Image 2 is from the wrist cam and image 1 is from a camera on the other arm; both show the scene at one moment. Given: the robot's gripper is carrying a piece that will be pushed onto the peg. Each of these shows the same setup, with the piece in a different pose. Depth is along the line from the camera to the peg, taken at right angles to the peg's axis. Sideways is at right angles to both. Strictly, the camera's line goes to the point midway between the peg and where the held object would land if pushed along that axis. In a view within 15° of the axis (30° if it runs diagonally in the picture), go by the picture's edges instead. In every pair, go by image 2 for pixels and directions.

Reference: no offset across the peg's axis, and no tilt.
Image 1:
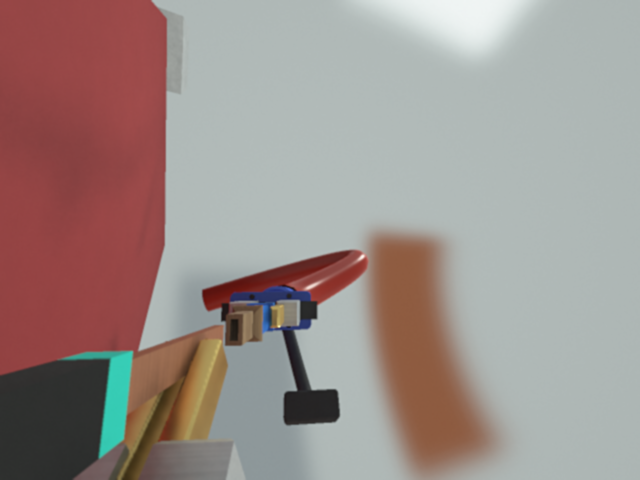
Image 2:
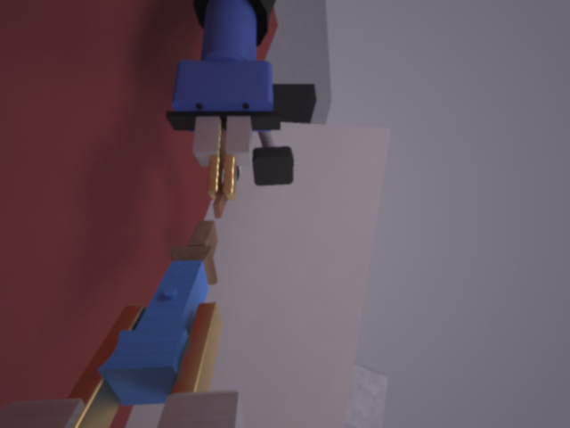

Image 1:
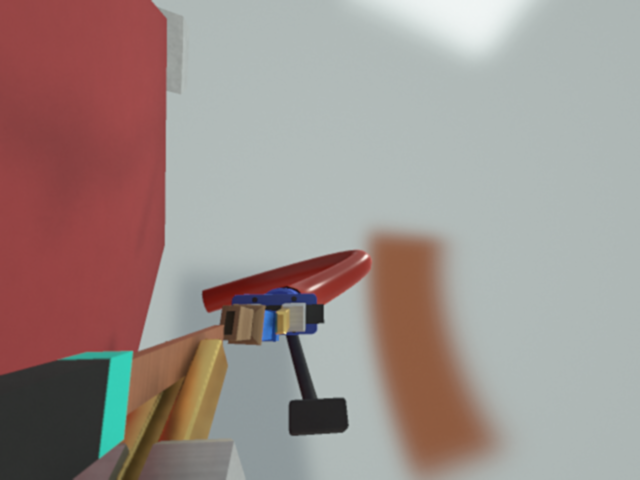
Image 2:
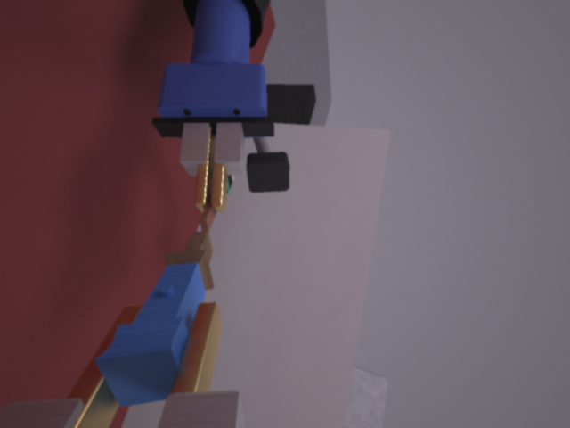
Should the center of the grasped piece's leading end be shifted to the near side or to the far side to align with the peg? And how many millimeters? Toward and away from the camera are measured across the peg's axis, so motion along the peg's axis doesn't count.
3.6 mm to the near side

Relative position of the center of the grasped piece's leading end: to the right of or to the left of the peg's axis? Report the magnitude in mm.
3.2 mm right

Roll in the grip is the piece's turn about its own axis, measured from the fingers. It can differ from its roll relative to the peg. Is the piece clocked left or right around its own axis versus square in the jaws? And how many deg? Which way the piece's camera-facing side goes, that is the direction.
4° left

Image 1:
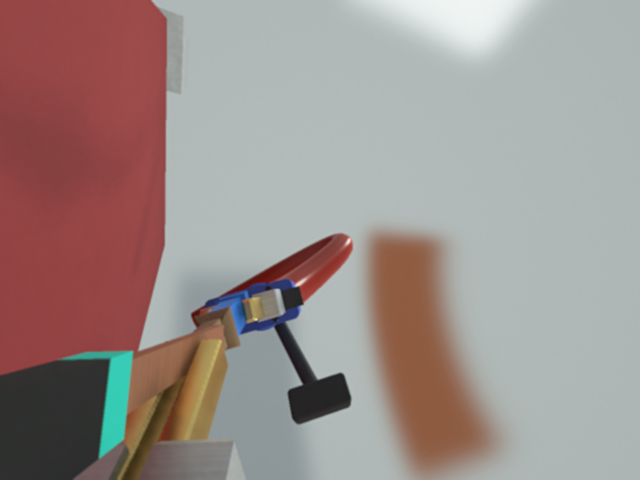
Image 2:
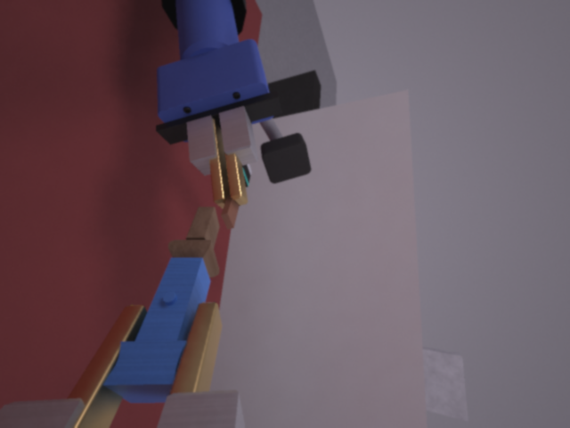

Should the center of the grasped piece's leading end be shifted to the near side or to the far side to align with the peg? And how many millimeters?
0.0 mm

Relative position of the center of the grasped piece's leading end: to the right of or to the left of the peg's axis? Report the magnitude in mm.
9.6 mm left

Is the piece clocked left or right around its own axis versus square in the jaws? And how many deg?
0°

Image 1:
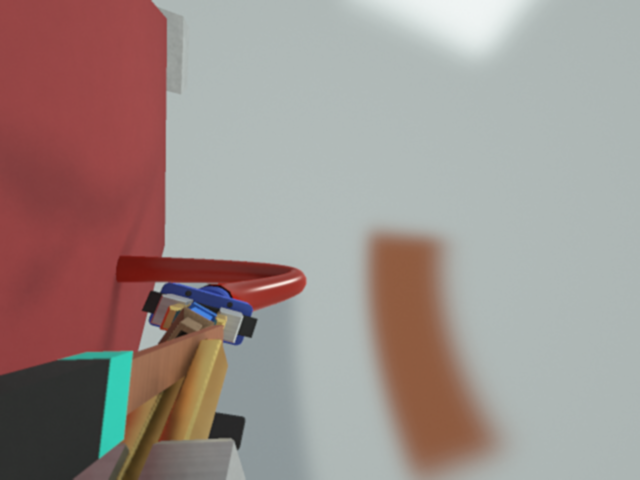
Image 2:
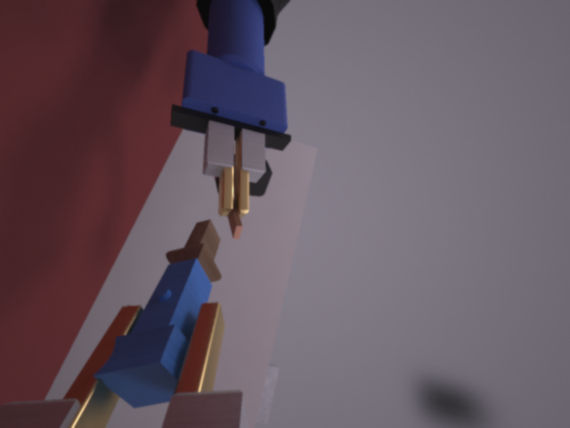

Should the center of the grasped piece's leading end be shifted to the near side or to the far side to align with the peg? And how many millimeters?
8.0 mm to the far side

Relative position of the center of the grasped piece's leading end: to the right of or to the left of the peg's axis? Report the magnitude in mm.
15.7 mm left

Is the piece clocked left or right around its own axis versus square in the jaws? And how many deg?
14° left

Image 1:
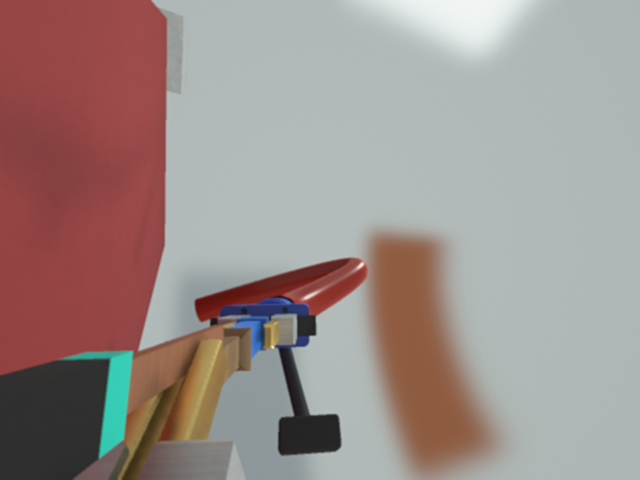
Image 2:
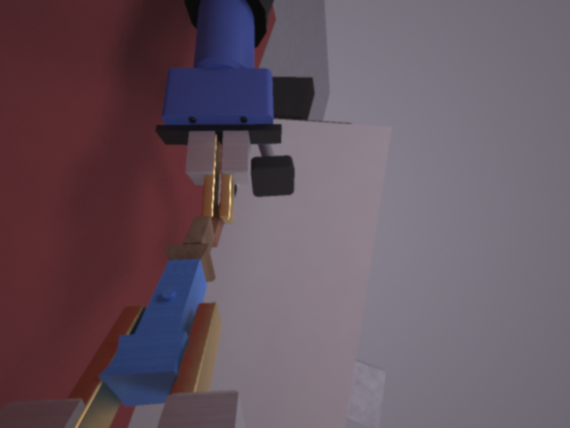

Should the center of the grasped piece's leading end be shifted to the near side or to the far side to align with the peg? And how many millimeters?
9.1 mm to the far side

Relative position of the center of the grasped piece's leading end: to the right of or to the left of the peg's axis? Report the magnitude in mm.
6.4 mm left

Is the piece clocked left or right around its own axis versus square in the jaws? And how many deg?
0°
